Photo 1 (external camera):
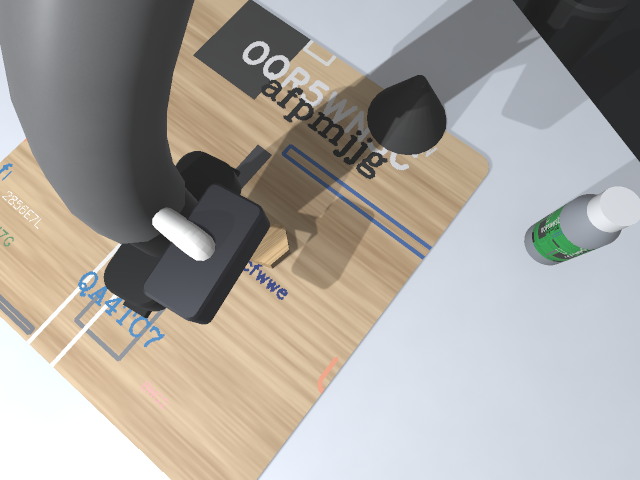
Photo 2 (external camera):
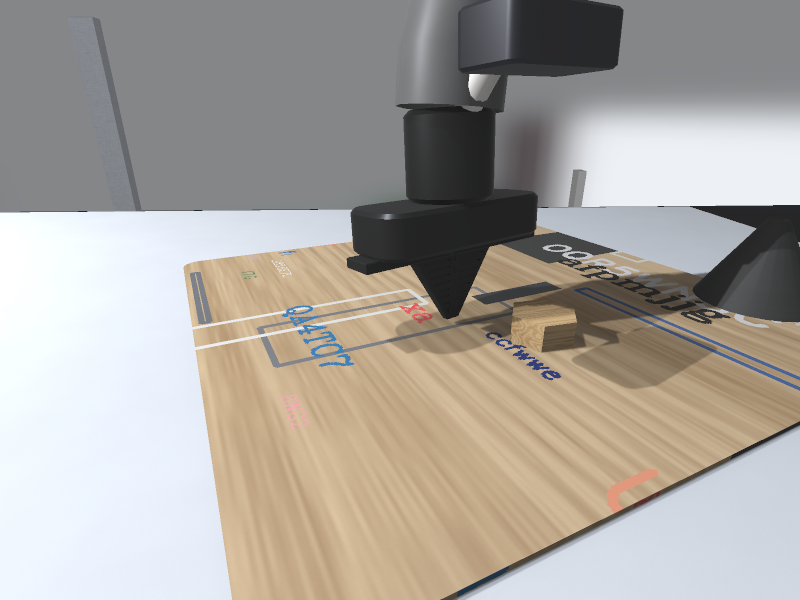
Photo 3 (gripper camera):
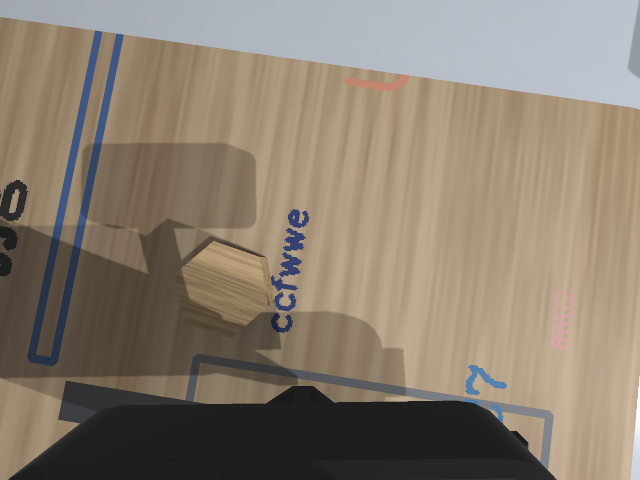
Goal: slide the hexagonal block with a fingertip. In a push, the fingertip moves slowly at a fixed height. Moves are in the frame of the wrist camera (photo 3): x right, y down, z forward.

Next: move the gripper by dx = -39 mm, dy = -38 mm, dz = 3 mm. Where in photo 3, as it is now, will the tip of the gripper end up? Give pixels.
[216, 304]

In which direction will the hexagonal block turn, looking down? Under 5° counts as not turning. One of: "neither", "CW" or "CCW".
CW

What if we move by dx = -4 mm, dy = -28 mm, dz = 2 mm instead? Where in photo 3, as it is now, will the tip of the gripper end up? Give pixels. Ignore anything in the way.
[294, 326]
